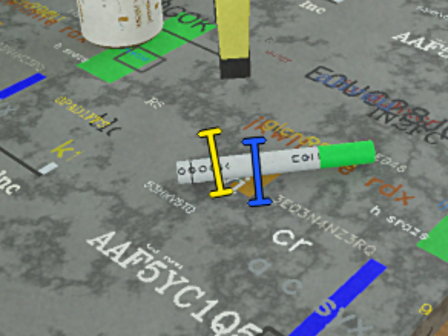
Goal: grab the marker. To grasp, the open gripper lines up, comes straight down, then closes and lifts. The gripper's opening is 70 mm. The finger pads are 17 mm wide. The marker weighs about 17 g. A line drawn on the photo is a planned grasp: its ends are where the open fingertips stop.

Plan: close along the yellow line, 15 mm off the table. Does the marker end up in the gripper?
No
